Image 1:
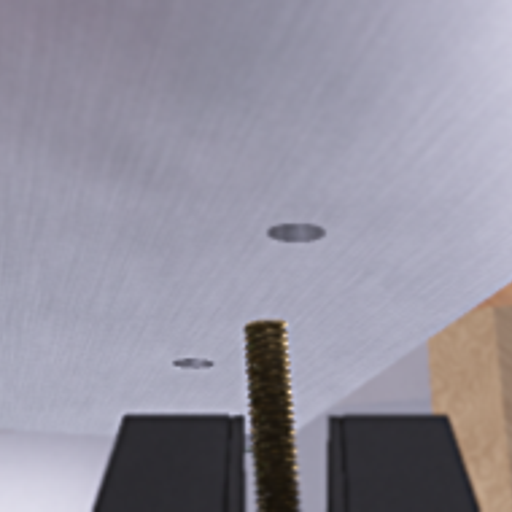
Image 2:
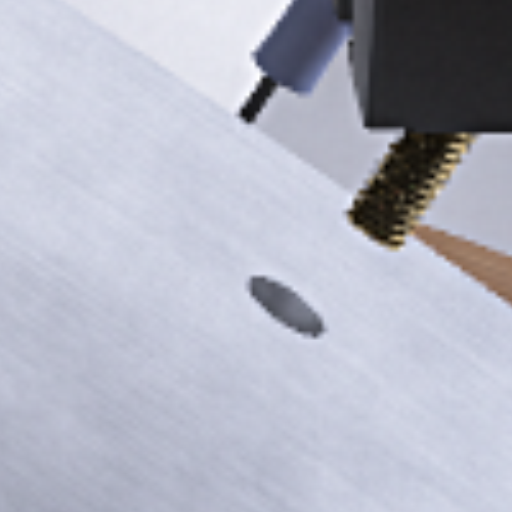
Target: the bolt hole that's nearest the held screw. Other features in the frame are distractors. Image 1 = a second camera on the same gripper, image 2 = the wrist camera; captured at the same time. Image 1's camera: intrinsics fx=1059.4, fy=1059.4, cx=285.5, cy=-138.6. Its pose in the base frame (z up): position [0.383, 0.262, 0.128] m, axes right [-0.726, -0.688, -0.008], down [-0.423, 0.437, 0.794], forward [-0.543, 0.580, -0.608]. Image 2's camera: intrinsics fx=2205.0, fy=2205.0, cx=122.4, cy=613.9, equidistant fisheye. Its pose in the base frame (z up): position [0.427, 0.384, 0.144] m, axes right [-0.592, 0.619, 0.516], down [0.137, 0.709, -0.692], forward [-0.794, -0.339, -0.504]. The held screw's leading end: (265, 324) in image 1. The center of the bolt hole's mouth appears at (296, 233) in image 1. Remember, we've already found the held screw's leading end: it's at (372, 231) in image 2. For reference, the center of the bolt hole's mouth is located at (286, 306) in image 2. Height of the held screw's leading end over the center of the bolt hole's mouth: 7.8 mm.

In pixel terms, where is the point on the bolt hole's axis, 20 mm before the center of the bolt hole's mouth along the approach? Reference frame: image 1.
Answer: (296, 484)
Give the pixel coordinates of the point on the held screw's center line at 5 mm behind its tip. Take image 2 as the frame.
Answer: (420, 161)
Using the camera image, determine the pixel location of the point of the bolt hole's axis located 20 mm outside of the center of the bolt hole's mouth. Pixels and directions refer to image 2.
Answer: (479, 42)
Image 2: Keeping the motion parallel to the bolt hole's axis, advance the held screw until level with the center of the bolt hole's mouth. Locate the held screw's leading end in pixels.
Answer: (297, 332)
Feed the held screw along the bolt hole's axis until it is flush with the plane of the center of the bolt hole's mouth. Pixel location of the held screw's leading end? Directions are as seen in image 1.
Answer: (266, 235)
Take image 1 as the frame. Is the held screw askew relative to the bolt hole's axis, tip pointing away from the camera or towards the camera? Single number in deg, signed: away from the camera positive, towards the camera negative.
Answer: 0
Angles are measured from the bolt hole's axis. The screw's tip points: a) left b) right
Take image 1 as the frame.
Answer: a
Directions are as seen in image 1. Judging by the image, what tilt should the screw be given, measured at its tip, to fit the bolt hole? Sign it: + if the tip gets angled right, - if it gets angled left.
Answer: 6°
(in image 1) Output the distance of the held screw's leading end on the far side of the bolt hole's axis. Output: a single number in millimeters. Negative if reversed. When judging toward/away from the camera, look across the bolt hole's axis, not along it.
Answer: 1
